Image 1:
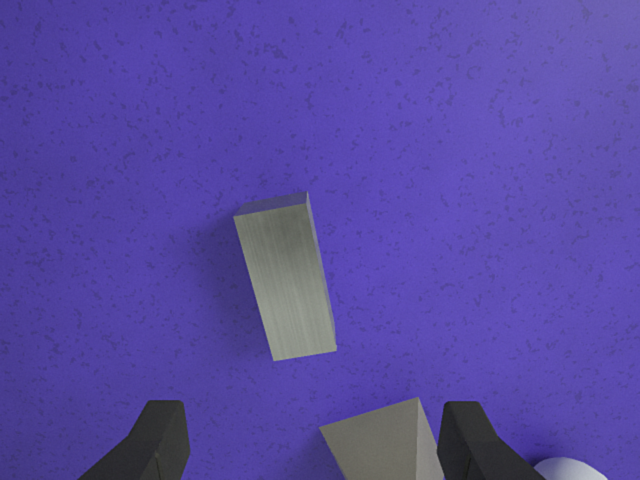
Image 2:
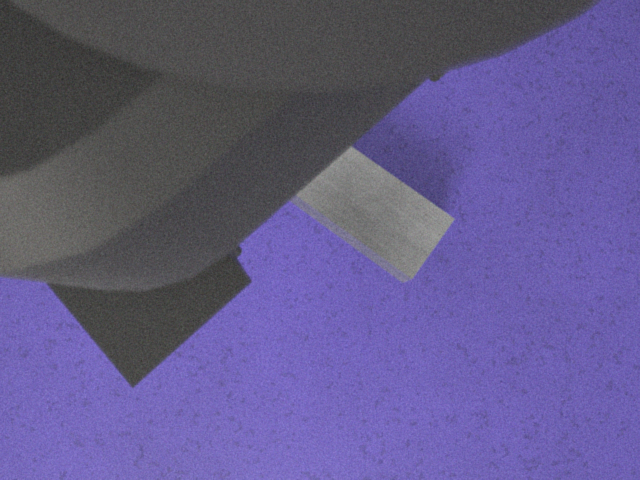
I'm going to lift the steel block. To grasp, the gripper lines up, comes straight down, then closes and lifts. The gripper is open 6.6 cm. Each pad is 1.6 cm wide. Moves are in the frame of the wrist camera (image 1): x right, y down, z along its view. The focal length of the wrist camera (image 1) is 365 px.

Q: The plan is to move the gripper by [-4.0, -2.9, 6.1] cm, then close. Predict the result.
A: A finger hits the steel block on the way in.

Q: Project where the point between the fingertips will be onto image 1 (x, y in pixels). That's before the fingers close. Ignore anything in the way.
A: [223, 287]
